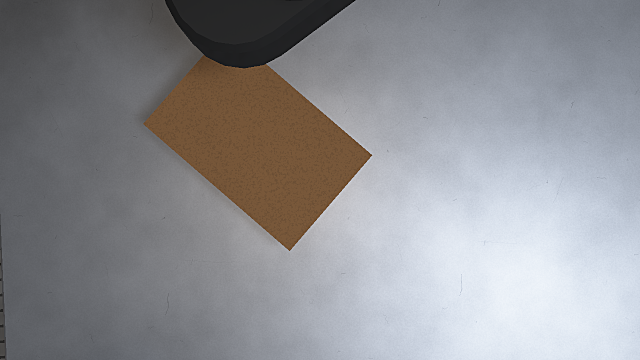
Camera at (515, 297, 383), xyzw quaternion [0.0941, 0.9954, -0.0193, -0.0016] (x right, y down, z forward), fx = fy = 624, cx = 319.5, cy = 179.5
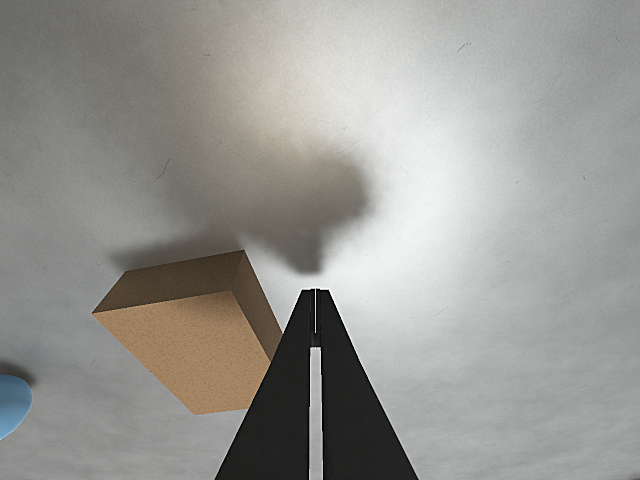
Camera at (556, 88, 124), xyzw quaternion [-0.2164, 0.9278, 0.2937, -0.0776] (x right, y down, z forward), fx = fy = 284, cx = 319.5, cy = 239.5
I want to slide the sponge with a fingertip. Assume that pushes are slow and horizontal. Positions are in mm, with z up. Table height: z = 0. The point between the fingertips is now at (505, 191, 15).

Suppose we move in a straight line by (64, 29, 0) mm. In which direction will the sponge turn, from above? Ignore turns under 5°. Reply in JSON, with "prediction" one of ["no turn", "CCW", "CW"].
{"prediction": "CCW"}

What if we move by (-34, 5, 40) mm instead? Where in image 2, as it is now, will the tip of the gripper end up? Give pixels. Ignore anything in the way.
(374, 386)

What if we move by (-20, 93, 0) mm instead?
(284, 384)
